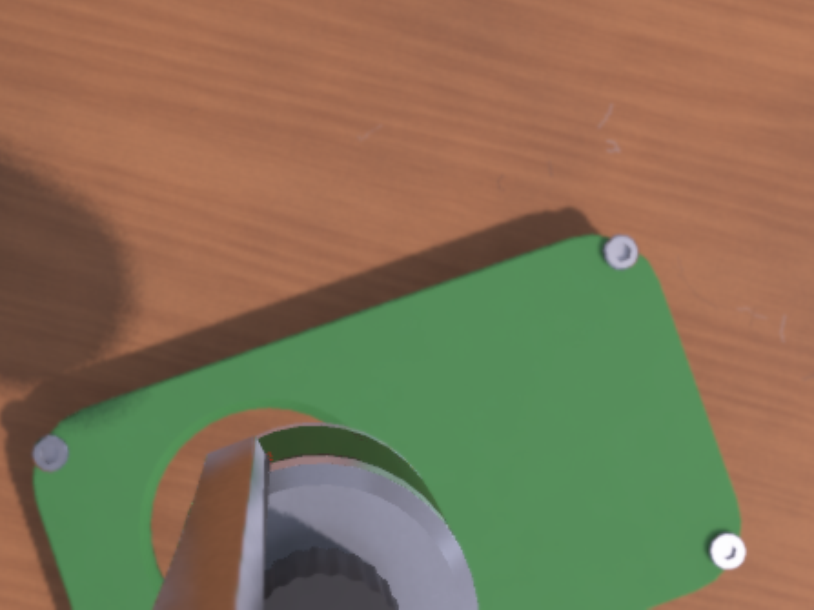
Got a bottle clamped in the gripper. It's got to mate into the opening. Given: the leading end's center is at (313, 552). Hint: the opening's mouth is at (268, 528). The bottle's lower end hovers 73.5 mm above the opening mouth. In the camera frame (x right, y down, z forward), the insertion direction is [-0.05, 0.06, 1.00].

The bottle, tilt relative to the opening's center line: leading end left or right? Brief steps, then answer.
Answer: Leading end at (313, 552)
20 mm back along its center line: (317, 589)
If it were straight, that would be at (321, 583)
The difference has a component of 4.6 px left
At about 8.16 px/mm, that's 4.6 / 8.16 = 0.6 mm
Its back end leans asin(0.6 / 20) = 2° that way, so its leading end points right
Answer: right

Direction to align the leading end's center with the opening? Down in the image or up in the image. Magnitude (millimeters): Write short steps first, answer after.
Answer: Leading end at (313, 552), opening at (268, 528)
Gap along the axis ≈ 73.5 mm
Pushed straight in, it lands at (292, 475)
Its miss has a component of 52.9 px up in the image
Scale that way ≈ 5.48 px/mm
Offset = 52.9 / 5.48 = 9.7 mm
Answer: down, 9.7 mm
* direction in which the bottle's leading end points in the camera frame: [-0.02, 0.02, 1.00]
